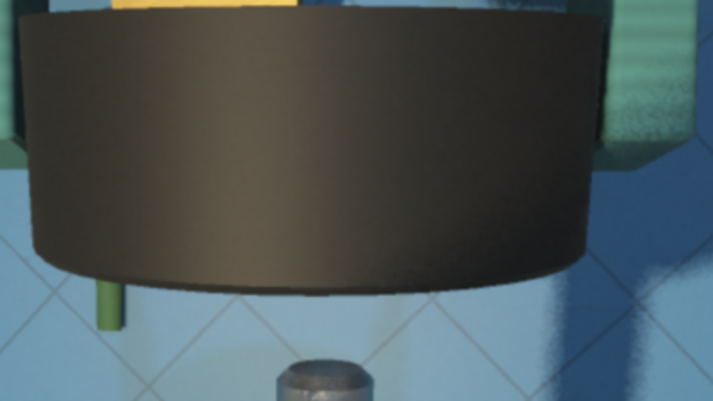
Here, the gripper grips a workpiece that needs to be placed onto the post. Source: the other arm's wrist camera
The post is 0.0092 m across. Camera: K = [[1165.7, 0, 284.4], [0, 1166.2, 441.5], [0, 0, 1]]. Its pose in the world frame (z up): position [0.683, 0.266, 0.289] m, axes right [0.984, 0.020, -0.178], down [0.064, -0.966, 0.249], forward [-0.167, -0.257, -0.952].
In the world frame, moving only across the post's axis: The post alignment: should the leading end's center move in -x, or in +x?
+x

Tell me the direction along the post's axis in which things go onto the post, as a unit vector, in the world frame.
[0.01, -1.00, -0.05]

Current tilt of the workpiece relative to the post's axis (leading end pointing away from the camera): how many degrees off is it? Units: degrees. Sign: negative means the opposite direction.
0.0

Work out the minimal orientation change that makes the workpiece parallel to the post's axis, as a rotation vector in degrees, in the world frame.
[0, 0, 0]

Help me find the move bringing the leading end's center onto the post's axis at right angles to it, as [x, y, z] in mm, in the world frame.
[1.6, 0.1, -0.7]

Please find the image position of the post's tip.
(325, 367)

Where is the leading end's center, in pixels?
(308, 249)

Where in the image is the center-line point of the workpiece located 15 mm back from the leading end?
(309, 76)

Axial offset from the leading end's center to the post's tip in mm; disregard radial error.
11.2 mm

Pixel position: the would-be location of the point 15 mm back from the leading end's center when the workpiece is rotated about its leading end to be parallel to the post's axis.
(309, 76)

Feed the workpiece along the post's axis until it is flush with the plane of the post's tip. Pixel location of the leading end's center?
(307, 368)
